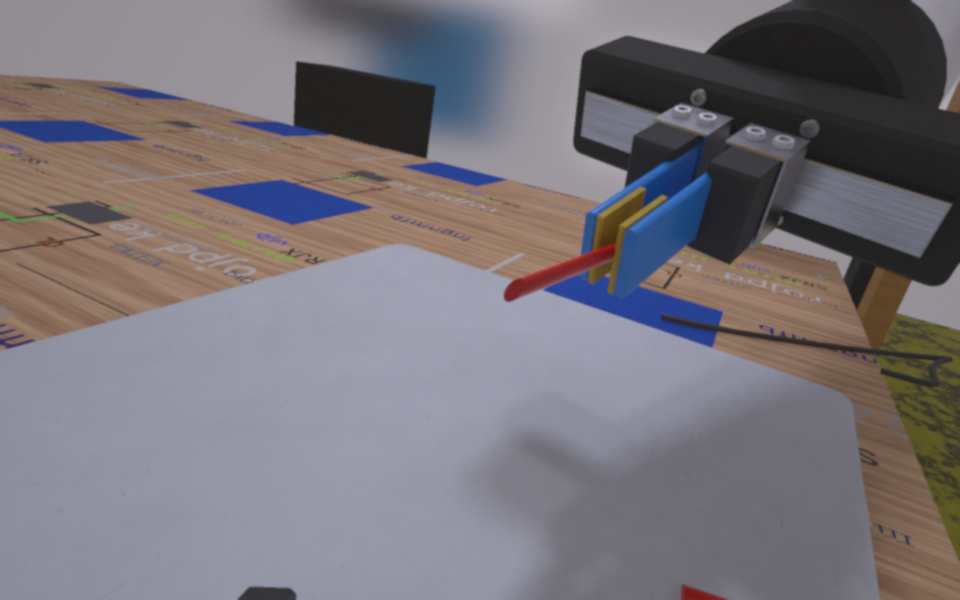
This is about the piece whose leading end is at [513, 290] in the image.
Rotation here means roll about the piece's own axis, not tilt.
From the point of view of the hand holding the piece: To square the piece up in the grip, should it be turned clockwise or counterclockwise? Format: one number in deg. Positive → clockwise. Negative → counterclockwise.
28
